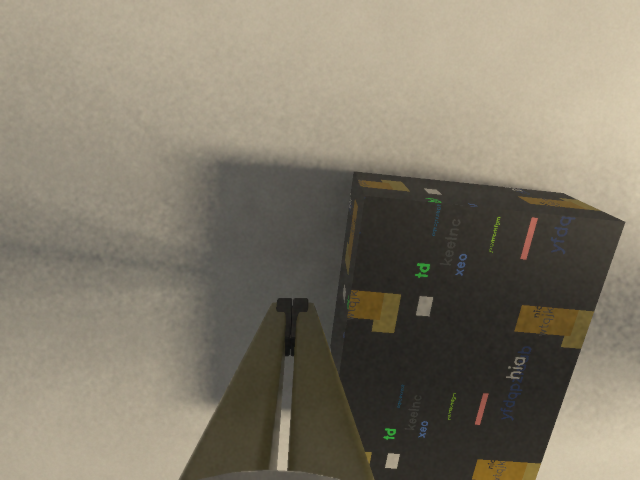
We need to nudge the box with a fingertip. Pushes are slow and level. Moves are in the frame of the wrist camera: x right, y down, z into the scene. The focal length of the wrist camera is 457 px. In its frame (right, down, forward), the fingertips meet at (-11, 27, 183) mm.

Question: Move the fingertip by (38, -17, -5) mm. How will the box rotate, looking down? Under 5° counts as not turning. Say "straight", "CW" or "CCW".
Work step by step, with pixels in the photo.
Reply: The push goes from (292, 306) to (389, 265).
In the photo, it goes mostly right.
The center of mass is at (443, 336).
The push's line passes above the center of mass.
Pushing right, above the center of mass, turns it clockwise.
Answer: CW

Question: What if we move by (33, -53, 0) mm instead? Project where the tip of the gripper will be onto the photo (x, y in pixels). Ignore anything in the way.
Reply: (375, 174)

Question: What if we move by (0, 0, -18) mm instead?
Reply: (289, 313)
